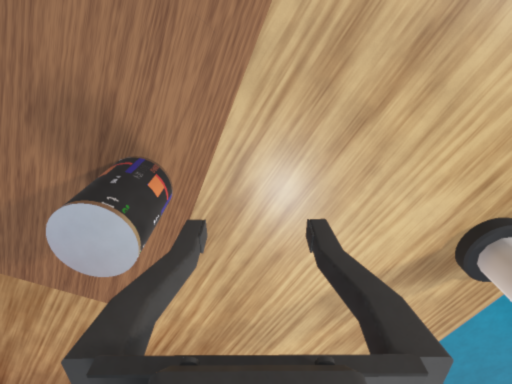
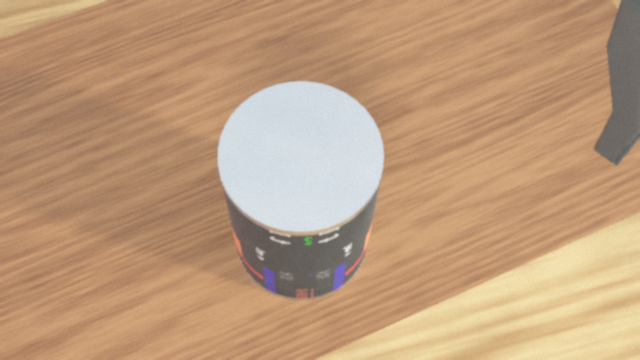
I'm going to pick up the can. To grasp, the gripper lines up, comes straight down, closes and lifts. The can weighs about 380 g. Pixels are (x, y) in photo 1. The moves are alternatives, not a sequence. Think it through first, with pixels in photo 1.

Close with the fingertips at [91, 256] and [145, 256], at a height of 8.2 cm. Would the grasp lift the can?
Way in: clear.
The fingers overlap it by 2.8 cm from their tips.
They meet a corner or a slope.
That's too steep for friction to hold.
Answer: No

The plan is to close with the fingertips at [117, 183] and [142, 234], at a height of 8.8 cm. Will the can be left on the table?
Way in: a finger hits the can at [128, 251].
Answer: Yes
